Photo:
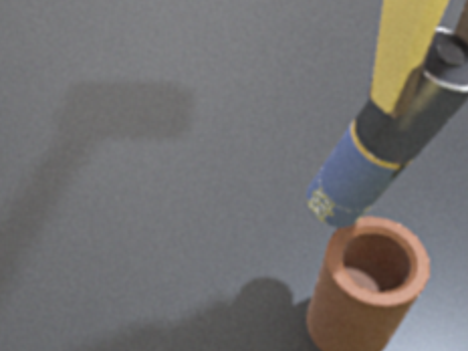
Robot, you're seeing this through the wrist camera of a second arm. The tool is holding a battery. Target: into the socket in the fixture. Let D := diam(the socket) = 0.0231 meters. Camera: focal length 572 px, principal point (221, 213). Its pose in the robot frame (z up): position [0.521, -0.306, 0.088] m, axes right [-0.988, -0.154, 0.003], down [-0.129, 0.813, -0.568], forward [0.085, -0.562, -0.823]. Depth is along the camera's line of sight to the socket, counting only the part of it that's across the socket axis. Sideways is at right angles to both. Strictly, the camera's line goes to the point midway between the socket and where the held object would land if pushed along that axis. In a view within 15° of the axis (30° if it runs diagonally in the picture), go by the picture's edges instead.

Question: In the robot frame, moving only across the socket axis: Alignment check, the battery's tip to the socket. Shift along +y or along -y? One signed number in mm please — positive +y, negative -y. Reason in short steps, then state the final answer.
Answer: Move right ≈ 19.9 mm, along [-0.97, 0.25, 0.00]
Move to the far side ≈ -14.0 mm, along [-0.25, -0.97, 0.00]
y: 19.9 × 0.25 + -14.0 × -0.97 = 18.6 mm
=> 18.6

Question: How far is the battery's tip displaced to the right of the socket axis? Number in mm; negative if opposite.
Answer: -19.9

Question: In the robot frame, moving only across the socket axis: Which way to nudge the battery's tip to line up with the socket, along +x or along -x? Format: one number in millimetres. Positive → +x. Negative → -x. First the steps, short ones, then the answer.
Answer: Move right ≈ 19.9 mm, along [-0.97, 0.25, 0.00]
Move to the far side ≈ -14.0 mm, along [-0.25, -0.97, 0.00]
x: 19.9 × -0.97 + -14.0 × -0.25 = -15.8 mm
=> -15.8

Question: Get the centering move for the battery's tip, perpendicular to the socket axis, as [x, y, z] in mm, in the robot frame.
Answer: [-15.8, 18.6, 0.0]

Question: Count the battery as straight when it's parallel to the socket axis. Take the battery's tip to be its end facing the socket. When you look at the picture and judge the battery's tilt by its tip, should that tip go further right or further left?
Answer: The tip should go further right.

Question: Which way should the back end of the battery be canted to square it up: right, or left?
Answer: It should be canted left.

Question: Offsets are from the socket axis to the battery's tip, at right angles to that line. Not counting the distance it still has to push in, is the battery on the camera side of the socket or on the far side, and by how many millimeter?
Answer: On the far side, 14.0 mm.

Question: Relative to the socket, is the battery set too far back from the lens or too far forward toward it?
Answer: Too far back from the lens, 14.0 mm.
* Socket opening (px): (377, 258)
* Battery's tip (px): (334, 201)
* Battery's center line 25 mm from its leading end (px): (366, 160)
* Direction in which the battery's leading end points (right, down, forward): [-0.24, 0.49, 0.84]
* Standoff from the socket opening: 3.7 mm
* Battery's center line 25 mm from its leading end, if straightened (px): (347, 155)
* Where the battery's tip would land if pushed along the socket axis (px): (332, 207)
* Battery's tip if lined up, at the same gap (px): (380, 253)
